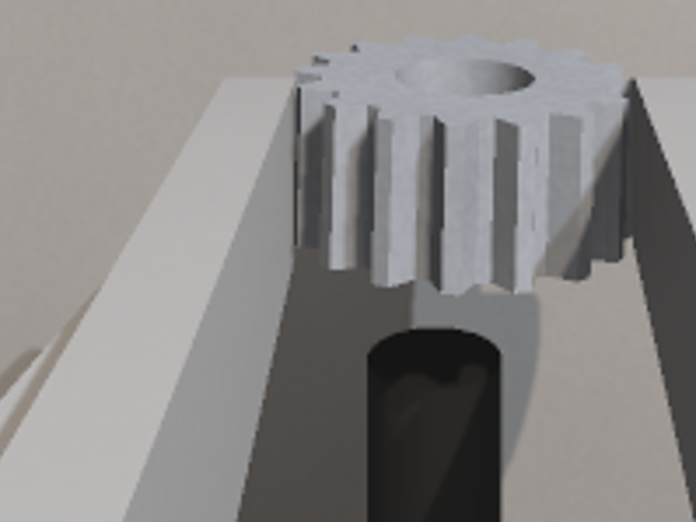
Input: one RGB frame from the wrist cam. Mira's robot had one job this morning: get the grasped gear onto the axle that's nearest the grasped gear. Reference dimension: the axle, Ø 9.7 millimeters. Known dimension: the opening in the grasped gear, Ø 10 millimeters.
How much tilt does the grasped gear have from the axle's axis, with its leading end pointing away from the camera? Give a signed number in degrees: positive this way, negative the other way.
-2
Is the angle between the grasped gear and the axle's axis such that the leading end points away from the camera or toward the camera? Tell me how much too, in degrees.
2° toward
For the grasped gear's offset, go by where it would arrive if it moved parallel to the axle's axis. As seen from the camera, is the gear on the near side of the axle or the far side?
near
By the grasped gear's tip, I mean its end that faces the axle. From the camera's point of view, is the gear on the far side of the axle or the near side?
The near side
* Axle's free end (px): (434, 357)
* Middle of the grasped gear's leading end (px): (460, 227)
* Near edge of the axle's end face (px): (433, 390)
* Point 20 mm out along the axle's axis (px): (434, 79)
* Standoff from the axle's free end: 10.0 mm
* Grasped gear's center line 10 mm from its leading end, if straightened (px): (460, 86)
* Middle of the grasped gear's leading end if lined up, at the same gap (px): (434, 218)
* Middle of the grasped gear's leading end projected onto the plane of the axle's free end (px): (460, 368)
